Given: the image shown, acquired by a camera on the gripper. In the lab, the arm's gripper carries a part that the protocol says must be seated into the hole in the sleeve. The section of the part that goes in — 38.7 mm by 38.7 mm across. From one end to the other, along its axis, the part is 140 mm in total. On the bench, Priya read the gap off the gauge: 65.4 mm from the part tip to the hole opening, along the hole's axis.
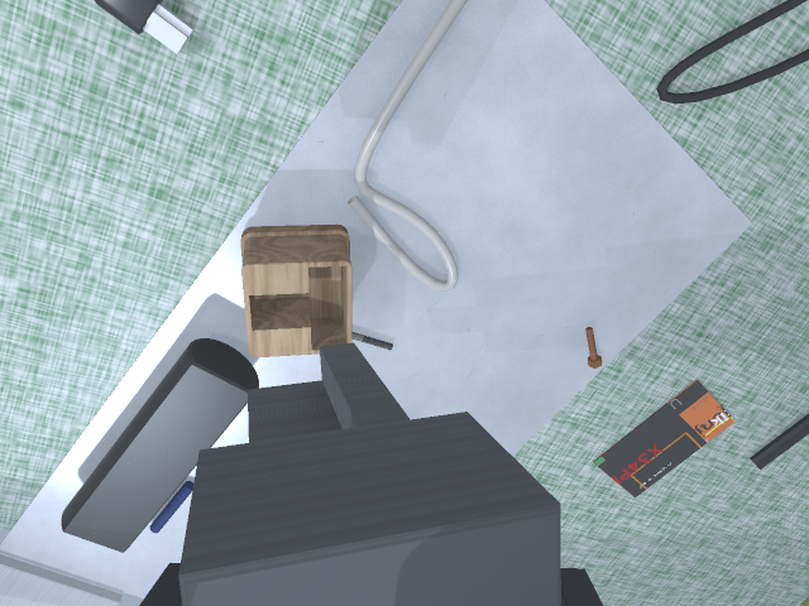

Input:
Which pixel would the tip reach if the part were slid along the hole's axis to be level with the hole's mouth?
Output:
[299, 313]
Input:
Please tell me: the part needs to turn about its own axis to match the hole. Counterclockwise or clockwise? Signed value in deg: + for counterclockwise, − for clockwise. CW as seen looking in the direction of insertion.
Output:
-1
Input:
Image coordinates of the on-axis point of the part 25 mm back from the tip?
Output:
[311, 425]
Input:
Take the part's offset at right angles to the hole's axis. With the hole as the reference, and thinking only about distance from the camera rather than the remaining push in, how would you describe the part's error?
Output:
Further from the camera than the target
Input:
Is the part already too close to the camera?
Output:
No
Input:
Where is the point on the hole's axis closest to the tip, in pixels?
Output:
[304, 398]
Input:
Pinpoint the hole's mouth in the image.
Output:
[299, 311]
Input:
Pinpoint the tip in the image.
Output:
[304, 400]
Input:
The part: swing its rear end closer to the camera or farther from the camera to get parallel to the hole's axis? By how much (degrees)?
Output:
18° farther
